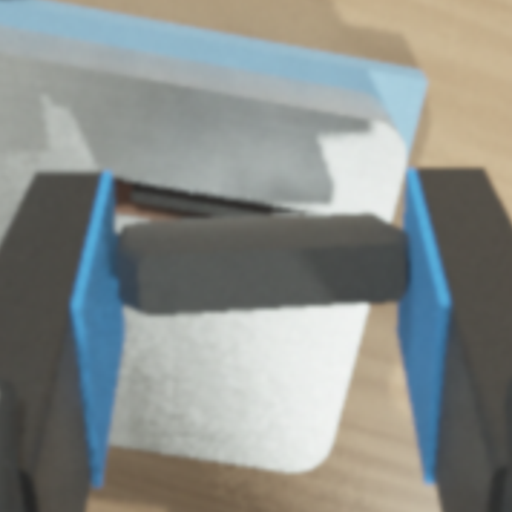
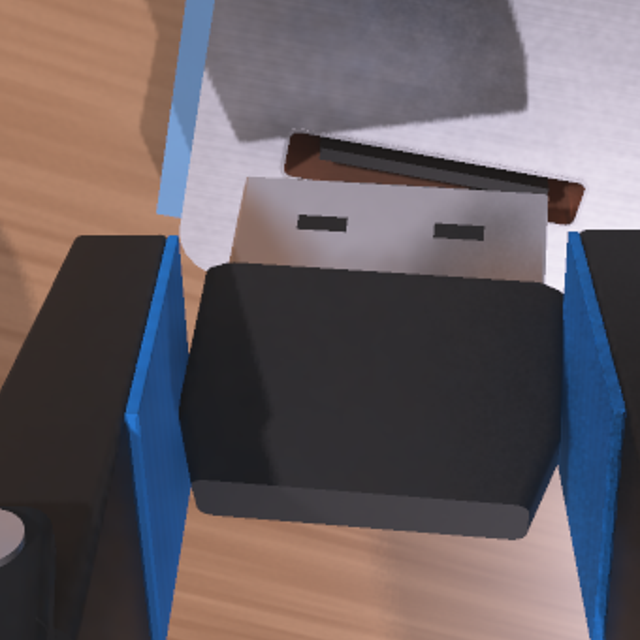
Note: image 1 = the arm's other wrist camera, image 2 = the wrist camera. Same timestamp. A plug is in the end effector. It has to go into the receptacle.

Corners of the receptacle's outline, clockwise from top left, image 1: (109, 176), (324, 213), (315, 248), (103, 212)
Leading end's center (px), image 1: (242, 233)

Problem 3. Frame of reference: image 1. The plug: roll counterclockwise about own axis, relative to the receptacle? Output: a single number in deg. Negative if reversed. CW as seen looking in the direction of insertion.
12
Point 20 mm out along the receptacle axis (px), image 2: (437, 327)
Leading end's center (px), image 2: (395, 197)
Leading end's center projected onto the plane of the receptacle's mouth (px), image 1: (242, 219)
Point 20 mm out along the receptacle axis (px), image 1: (213, 287)

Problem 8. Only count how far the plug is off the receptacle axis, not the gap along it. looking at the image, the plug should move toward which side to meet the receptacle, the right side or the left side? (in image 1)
the left side

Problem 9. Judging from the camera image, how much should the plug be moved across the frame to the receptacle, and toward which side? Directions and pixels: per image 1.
3.4 mm toward the left
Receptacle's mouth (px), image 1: (214, 212)

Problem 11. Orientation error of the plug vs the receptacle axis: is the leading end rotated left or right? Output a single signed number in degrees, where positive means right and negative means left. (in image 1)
-5

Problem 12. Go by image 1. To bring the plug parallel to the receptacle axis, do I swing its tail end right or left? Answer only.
Left
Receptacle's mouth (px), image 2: (434, 179)

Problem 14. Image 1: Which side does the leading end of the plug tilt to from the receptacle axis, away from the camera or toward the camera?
Away
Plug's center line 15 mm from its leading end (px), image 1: (256, 253)
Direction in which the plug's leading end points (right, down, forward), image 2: [0.11, -0.80, 0.59]
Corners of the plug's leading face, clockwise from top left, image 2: (245, 173), (548, 192), (545, 221), (249, 203)
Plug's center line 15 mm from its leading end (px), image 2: (378, 344)
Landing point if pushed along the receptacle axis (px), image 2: (396, 170)

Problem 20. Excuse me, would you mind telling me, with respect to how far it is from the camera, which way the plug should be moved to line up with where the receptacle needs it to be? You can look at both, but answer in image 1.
Nearer the camera
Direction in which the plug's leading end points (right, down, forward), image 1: [-0.10, -0.10, 0.99]

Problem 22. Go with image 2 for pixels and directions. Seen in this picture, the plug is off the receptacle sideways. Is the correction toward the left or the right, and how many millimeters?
Toward the right, 3.4 mm

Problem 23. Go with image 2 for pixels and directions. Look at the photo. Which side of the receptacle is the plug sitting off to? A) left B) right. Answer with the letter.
A
